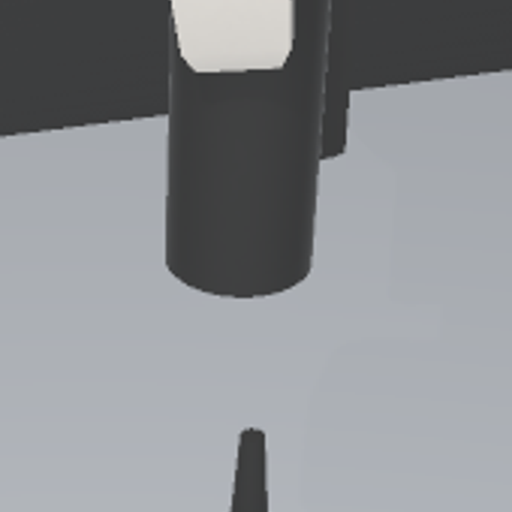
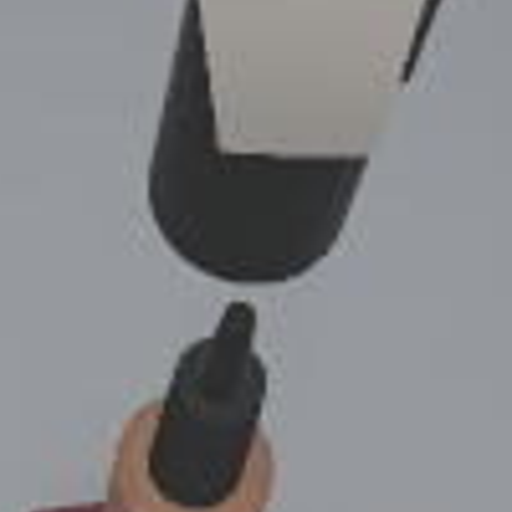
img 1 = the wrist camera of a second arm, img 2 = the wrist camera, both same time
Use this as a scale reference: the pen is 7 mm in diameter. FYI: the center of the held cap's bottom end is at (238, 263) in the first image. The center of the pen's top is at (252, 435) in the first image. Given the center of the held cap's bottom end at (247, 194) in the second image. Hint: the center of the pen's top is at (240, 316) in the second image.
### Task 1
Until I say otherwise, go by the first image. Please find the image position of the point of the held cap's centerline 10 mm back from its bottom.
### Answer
(244, 144)
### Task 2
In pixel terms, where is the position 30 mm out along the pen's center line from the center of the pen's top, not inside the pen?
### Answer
(267, 91)
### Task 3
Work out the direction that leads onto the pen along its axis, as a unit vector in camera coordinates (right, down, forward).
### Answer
[-0.01, 0.77, 0.64]
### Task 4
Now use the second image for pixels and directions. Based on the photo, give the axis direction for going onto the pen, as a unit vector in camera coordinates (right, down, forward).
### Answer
[-0.12, 0.23, 0.97]
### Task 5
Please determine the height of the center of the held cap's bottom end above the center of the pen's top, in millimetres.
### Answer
16
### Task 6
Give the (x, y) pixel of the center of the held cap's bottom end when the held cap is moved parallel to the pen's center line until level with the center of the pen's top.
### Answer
(213, 315)
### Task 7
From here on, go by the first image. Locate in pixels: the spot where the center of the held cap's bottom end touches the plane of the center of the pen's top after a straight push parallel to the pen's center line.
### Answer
(232, 434)
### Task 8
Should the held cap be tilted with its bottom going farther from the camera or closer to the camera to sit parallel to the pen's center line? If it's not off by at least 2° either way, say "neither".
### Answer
neither
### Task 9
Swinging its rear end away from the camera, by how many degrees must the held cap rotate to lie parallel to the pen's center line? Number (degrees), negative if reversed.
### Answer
0
